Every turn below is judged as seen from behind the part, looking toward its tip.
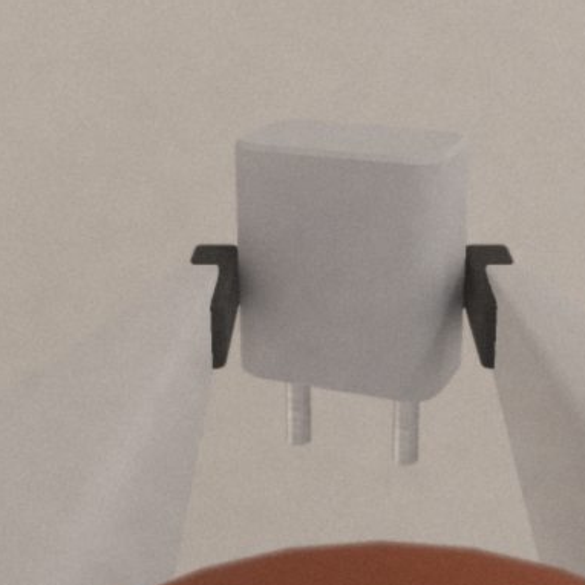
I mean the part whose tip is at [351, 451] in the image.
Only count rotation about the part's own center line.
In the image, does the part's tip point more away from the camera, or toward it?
Away

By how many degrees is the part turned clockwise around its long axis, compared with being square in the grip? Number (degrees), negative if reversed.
21
